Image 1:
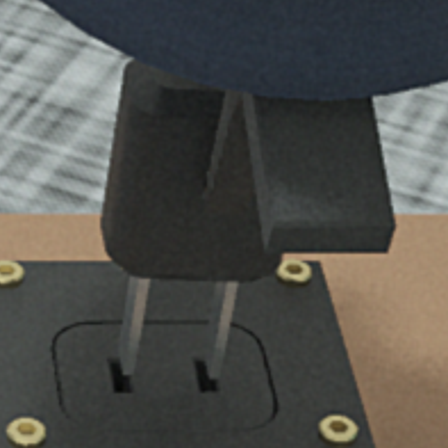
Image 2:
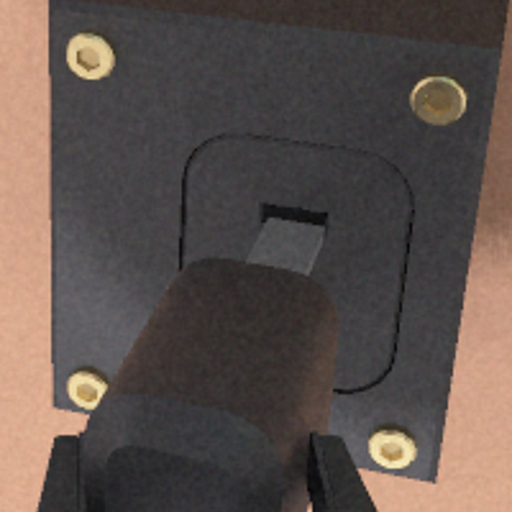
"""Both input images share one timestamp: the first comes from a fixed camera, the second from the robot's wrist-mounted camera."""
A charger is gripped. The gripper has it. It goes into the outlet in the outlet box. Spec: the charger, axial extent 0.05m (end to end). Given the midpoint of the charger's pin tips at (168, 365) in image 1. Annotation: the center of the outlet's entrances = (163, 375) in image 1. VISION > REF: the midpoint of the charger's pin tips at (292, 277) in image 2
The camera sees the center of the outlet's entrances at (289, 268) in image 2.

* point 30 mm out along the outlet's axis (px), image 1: (182, 208)
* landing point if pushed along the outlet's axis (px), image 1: (166, 378)
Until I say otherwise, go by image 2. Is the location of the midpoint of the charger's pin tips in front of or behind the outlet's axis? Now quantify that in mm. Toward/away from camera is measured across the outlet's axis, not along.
0.5 mm in front
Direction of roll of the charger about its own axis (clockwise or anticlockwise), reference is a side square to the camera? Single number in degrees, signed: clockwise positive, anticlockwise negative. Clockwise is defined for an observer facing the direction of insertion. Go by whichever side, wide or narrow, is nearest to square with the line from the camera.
-16.5
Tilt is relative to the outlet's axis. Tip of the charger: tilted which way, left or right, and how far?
2.5° to the right
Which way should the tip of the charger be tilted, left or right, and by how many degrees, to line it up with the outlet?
Left, 2.5 degrees
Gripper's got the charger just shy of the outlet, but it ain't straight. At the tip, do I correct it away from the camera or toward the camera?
Toward
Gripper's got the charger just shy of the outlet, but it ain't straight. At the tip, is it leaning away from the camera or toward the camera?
Away
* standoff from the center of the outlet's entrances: 2.5 mm
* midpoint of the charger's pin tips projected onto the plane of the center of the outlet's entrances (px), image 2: (296, 266)
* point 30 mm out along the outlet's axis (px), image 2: (233, 423)
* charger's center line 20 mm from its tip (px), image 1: (188, 252)
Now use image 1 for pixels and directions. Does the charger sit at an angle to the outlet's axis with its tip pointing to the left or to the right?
left
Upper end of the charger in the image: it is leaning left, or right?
right
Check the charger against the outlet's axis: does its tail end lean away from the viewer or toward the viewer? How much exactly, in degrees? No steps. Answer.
2.4° away
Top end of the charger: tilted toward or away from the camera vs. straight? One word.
away
